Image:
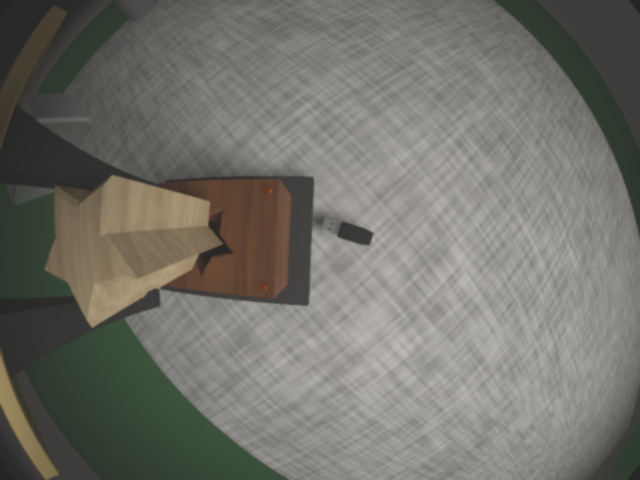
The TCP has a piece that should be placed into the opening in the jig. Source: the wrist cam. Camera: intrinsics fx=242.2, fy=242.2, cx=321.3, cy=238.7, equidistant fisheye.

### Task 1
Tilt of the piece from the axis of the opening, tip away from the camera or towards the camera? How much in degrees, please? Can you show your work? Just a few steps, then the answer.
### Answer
Tip at (191, 232)
50 mm back along its center line: (138, 239)
If it were straight, that would be at (119, 225)
The difference has a component of 17.3 px towards the camera
At about 1.9 px/mm, that's 17.3 / 1.9 = 9.1 mm
Its rear end leans asin(9.1 / 50) = 10° that way, so its tip points away from the camera
So: 10° away
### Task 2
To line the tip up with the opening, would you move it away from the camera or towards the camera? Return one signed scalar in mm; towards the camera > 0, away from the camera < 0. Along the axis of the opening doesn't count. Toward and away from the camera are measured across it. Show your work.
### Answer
Tip at (191, 232), opening at (201, 239)
Gap along the axis ≈ 5.3 mm
Pushed straight in, it lands at (196, 232)
Its miss has a component of 5.5 px away from the camera
Scale that way ≈ 1.58 px/mm
Offset = 5.5 / 1.58 = 3.5 mm
So: +3.5
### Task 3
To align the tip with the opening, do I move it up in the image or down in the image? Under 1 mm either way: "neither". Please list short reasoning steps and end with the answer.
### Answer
Tip at (191, 232), opening at (201, 239)
Gap along the axis ≈ 5.3 mm
Pushed straight in, it lands at (196, 232)
Its miss has a component of 5.8 px up in the image
Scale that way ≈ 1.9 px/mm
Offset = 5.8 / 1.9 = 3.1 mm
So: Down
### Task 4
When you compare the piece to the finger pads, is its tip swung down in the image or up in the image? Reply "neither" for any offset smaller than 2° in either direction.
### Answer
Up
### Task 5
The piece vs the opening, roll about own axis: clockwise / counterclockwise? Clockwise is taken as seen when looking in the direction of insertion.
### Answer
Counterclockwise
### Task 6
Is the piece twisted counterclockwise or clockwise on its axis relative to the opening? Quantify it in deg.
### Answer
2° counterclockwise
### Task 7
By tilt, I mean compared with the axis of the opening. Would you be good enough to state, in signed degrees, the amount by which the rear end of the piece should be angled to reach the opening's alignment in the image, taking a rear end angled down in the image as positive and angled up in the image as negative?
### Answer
-5°
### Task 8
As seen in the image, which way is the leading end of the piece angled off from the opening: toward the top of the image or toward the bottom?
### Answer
top
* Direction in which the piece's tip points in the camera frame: [-0.16, -0.07, 0.98]
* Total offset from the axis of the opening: 4.6 mm
